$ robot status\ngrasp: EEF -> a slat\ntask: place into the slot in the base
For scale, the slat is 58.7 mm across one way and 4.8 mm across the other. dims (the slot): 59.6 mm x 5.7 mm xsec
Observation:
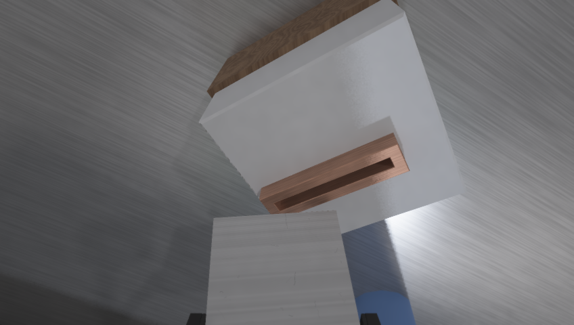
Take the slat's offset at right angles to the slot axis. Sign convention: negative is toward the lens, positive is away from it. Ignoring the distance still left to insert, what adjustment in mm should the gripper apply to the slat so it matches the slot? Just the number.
-13.7

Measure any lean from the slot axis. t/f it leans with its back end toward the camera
false

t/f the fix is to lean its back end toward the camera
true

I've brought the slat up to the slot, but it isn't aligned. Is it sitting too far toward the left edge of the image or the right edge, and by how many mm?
The left edge, 26.2 mm

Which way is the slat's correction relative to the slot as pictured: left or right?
Right

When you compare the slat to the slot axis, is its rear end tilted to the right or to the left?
right

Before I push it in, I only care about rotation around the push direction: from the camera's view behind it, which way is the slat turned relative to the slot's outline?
Clockwise

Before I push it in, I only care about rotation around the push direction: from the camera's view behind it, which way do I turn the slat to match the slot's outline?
Counterclockwise

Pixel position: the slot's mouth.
(330, 186)

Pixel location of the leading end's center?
(275, 216)

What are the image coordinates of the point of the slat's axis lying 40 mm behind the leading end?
(281, 301)

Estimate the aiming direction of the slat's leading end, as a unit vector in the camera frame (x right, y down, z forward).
[-0.07, -0.75, 0.66]

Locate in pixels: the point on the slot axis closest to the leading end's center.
(331, 196)

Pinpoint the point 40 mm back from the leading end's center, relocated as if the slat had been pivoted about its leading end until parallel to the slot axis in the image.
(267, 289)

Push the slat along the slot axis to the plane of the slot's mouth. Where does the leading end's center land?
(276, 206)
